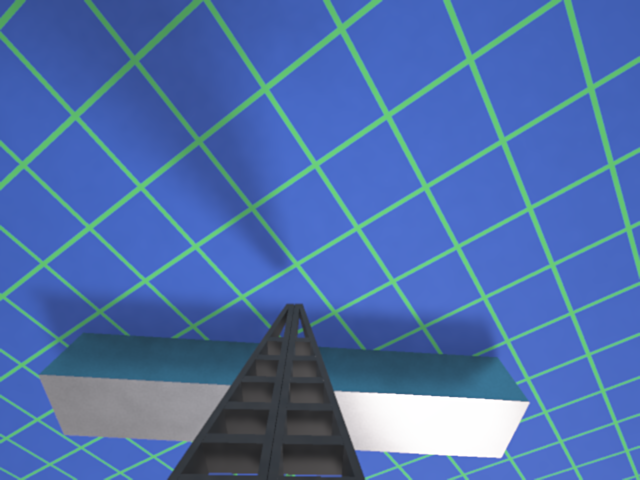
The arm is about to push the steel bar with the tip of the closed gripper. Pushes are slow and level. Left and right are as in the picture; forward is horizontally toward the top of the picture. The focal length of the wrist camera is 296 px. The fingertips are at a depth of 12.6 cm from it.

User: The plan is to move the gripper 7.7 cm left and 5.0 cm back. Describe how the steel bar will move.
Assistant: It slides, and turns counterclockwise by about 10° (seen from above).

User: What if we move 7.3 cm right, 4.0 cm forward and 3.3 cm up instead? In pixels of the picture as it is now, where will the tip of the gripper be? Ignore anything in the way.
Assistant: [551, 262]
